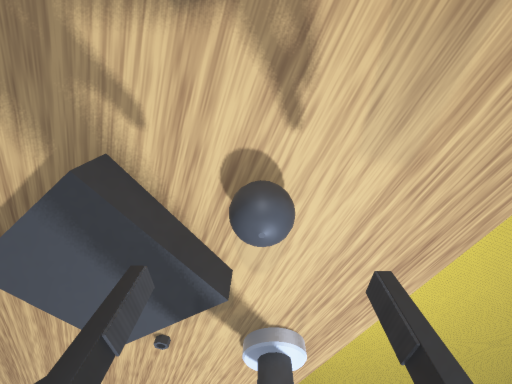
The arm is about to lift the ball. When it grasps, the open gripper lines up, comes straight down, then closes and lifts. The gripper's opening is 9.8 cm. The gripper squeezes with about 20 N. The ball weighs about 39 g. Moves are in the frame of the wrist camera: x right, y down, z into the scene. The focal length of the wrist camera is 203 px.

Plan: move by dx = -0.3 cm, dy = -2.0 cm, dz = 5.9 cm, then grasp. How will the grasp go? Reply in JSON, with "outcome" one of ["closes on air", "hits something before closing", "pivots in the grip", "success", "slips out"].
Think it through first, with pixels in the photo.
Open fingertips: [188, 216] and [320, 218]
Their height above the table: 3.0 cm
Way in: clear.
The fingers overlap it by 2.0 cm from their tips.
Width at the pads: 4.8 cm
Once gripped, the pads press on it about 10° from head-on.
Weight: about 39 g
Center of mass: [261, 213], 0.1 cm horizontally from the middle of where it's gripped
The pads can hold that.
Answer: {"outcome": "success"}

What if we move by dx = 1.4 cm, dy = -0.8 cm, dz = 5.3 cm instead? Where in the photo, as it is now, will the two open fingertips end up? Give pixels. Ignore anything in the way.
[209, 235] and [347, 237]

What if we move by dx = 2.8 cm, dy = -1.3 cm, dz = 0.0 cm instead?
[212, 247] and [432, 251]

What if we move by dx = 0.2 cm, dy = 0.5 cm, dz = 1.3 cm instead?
[168, 275] and [359, 279]

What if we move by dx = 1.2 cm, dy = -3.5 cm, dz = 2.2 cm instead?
[193, 198] and [370, 200]

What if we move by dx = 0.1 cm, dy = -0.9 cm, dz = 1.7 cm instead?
[170, 247] and [353, 250]

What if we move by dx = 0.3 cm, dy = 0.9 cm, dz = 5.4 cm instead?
[193, 257] and [330, 260]

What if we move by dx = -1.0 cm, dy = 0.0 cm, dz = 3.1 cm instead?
[162, 255] and [323, 258]
